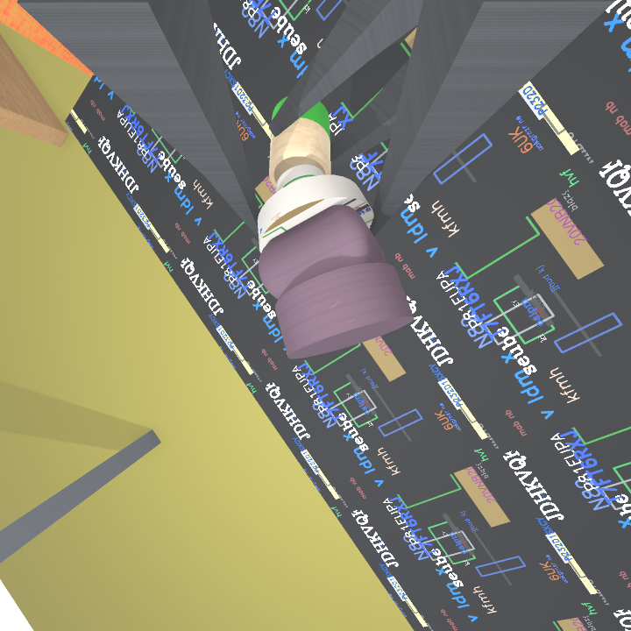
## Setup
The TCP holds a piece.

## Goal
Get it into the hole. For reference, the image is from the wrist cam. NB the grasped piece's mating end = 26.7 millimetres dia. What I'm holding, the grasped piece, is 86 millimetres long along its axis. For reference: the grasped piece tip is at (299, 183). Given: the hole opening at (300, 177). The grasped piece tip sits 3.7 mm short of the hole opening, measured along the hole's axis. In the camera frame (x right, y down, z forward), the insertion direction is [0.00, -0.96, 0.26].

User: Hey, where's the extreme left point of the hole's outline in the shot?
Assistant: (273, 176)
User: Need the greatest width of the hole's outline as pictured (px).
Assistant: 52
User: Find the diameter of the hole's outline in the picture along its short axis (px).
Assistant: 38
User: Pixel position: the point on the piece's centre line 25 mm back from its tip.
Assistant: (313, 224)
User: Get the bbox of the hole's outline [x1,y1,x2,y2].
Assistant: [273, 156, 326, 195]
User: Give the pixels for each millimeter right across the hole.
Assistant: 1.9
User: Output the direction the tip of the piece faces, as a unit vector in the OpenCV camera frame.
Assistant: [-0.28, -0.93, 0.23]
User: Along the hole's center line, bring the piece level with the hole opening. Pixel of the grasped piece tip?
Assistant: (299, 177)
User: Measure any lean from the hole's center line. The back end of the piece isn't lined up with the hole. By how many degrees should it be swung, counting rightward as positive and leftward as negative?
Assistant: -16°
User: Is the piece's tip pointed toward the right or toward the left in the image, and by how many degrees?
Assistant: Toward the left, 16°
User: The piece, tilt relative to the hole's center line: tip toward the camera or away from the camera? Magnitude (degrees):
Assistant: 0 deg
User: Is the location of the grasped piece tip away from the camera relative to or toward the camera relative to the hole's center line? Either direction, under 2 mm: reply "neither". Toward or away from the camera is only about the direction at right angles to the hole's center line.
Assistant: neither
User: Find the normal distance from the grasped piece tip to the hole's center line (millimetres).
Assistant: 0.3
